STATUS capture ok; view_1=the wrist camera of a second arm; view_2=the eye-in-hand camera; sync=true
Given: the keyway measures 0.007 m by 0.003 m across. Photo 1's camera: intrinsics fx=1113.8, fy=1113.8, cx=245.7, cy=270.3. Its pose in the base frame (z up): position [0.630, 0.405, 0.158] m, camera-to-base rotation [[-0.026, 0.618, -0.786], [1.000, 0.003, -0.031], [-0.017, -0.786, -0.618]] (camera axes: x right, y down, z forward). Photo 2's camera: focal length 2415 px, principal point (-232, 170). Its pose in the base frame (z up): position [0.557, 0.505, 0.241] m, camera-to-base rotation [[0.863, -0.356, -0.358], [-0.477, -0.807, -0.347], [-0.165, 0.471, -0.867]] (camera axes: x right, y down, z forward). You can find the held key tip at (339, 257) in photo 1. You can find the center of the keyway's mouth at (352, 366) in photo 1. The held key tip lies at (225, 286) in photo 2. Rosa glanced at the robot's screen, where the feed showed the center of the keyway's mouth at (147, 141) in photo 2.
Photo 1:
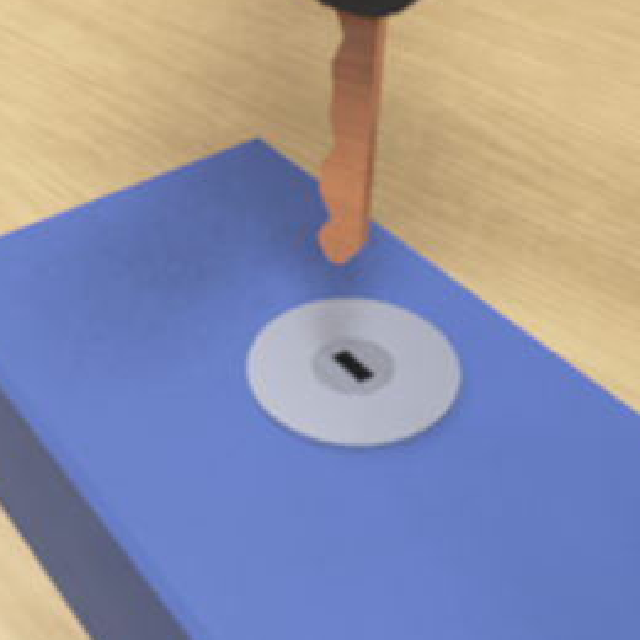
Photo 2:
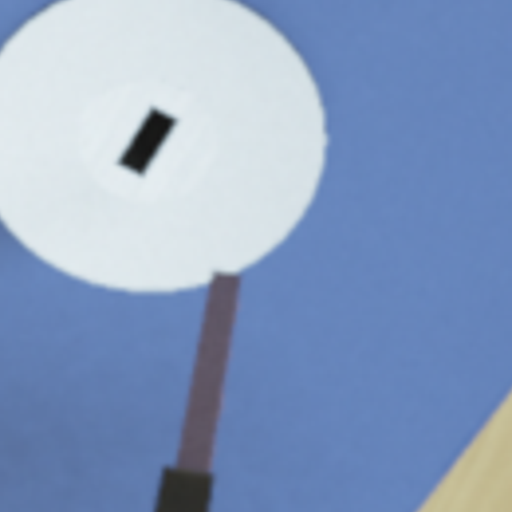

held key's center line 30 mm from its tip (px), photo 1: (356, 36)
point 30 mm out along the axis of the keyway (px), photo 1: (362, 197)
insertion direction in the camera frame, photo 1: [0.02, 0.79, 0.62]
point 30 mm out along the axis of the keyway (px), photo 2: (136, 315)
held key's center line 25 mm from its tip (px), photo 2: (194, 464)
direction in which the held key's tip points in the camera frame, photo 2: [0.25, -0.47, 0.85]
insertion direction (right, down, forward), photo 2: [0.17, -0.47, 0.87]
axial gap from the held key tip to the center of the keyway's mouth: 25 mm
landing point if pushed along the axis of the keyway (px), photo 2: (226, 144)
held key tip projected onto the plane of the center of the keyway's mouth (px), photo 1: (333, 396)
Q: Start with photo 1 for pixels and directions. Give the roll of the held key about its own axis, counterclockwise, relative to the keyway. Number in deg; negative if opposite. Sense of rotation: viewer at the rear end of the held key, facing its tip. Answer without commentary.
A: 24
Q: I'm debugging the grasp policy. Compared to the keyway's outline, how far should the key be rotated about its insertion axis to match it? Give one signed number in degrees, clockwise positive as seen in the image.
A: 24°
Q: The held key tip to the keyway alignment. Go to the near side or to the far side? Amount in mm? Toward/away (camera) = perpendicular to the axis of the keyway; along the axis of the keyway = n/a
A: far side, 6 mm
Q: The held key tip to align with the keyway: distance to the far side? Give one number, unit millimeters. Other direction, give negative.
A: 6
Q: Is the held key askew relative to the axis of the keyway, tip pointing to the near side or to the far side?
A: near side
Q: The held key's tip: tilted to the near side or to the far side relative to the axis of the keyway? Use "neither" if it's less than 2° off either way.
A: near side
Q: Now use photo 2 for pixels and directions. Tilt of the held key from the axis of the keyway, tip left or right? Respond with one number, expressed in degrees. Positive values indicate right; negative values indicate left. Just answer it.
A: 5
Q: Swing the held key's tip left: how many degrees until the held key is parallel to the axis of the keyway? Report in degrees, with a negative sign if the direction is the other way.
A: 5
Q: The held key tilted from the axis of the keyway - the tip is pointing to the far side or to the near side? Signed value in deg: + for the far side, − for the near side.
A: 0
